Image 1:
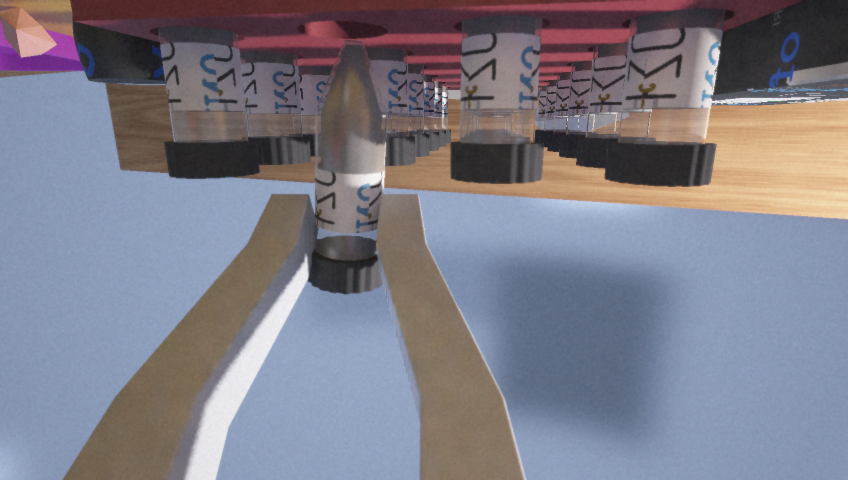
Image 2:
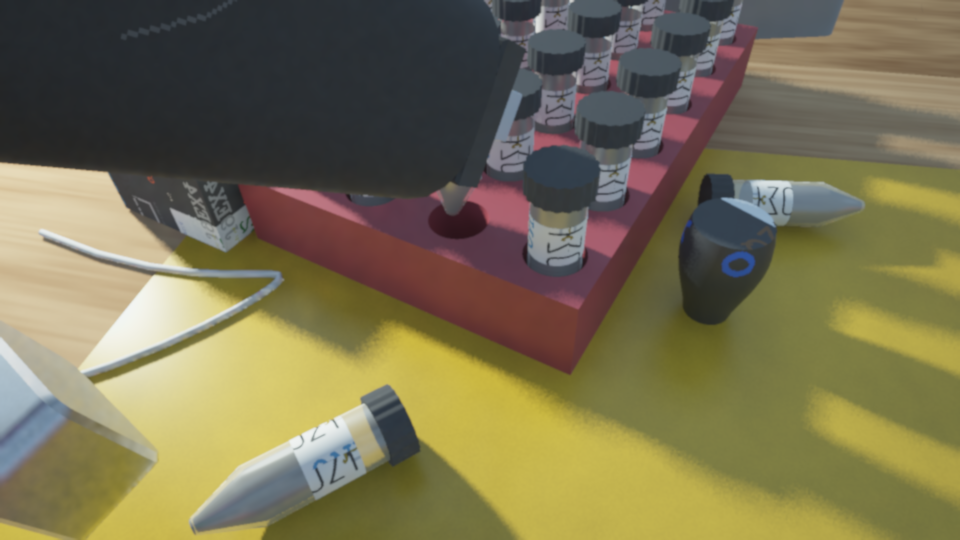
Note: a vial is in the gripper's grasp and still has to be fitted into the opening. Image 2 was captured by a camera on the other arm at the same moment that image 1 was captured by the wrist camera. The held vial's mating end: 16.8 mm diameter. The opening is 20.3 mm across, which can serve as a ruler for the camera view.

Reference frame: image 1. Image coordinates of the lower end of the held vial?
(354, 41)

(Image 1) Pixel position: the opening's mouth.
(343, 30)

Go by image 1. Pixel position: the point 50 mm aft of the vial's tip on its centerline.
(348, 248)

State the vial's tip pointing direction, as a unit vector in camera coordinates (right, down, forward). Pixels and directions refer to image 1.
[0.08, -0.94, -0.33]

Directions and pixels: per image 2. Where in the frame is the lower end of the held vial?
(452, 211)

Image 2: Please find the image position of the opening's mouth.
(458, 219)

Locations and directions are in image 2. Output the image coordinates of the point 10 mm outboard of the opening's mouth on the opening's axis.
(457, 194)

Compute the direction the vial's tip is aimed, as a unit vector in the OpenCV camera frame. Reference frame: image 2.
[-0.09, 0.72, 0.69]

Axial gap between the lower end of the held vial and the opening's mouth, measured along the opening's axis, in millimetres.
2.2 mm

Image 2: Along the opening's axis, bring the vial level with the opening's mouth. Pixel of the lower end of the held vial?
(452, 216)

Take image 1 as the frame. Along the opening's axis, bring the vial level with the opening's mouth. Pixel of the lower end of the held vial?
(353, 30)

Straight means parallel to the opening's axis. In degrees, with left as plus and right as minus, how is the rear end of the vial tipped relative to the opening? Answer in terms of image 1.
+4°

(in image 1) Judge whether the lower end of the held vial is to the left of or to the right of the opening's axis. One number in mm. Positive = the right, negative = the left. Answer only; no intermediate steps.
2.3

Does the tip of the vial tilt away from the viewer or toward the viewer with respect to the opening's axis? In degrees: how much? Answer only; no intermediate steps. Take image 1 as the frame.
Toward, 5 degrees

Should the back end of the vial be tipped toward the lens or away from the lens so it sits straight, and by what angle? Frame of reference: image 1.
Toward the lens, 5°

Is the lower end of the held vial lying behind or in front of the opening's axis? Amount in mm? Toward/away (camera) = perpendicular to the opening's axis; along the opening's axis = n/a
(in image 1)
In front, 0.6 mm

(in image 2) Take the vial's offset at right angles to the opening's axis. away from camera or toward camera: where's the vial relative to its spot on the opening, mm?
away from camera, 1.5 mm

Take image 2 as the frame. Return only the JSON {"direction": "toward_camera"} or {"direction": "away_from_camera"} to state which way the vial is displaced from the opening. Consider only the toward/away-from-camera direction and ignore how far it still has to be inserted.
{"direction": "away_from_camera"}
